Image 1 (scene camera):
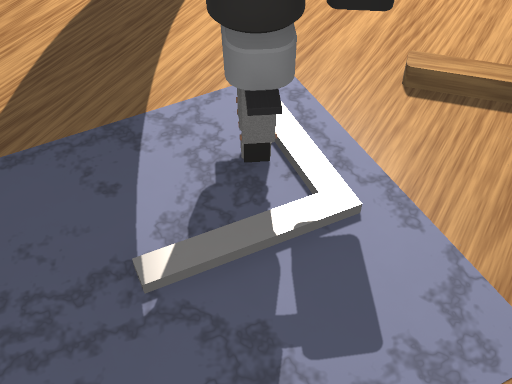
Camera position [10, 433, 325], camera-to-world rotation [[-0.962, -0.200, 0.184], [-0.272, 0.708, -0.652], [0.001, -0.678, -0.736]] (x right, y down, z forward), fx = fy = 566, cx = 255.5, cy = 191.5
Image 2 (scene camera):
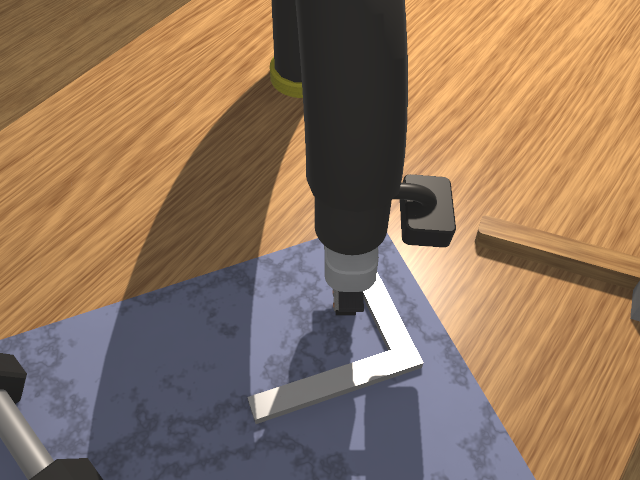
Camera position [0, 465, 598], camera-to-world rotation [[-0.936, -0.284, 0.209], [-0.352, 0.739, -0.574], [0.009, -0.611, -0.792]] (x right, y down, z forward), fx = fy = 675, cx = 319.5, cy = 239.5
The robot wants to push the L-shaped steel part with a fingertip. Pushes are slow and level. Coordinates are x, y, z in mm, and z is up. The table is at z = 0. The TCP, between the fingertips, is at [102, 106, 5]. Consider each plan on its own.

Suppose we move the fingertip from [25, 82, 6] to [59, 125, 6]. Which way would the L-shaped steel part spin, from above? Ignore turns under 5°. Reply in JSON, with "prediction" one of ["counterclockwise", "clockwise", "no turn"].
{"prediction": "no turn"}

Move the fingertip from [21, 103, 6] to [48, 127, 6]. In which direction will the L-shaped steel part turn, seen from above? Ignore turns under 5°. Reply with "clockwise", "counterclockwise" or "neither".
neither

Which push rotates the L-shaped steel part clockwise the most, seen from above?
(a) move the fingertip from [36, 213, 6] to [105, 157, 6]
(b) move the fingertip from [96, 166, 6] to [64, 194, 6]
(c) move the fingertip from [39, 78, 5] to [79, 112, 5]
(a)

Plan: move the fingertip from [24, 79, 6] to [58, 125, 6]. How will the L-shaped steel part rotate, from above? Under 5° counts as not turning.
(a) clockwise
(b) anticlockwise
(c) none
c

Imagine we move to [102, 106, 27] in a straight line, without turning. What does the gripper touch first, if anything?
Nothing

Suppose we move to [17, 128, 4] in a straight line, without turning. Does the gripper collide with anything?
Yes

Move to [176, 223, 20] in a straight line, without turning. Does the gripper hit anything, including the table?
No
